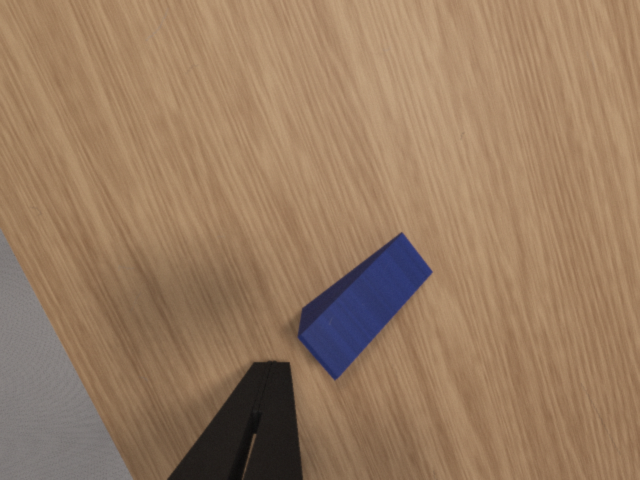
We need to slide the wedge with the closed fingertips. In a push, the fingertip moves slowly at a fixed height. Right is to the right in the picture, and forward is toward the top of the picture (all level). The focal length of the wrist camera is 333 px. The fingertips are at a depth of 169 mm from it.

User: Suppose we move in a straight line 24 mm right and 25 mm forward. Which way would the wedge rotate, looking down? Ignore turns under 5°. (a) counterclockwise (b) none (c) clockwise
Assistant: b
